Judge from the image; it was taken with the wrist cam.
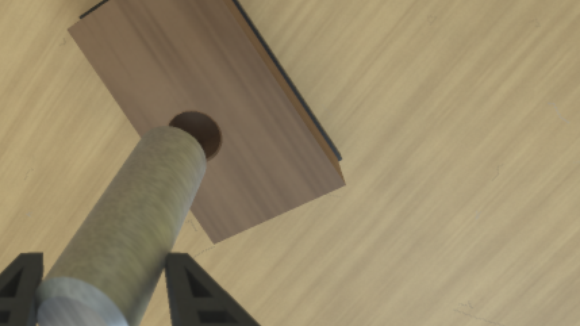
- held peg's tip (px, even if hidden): (173, 154)
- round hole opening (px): (192, 137)
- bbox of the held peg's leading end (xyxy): [147, 129, 200, 178]
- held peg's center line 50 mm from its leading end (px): (92, 299)
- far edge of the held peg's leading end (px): (167, 175)
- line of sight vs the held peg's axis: 35°
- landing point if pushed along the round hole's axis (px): (192, 94)

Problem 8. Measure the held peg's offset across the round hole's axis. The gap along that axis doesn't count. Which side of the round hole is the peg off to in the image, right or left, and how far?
Left, 4 mm

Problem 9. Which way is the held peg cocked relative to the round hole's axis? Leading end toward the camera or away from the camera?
toward

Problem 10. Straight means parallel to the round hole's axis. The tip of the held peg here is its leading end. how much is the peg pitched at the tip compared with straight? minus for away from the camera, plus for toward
+7°

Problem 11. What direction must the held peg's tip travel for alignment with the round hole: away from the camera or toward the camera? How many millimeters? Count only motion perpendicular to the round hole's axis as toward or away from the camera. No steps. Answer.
away, 15 mm

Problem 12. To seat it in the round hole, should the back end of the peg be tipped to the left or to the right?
right

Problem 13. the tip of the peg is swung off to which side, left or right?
right
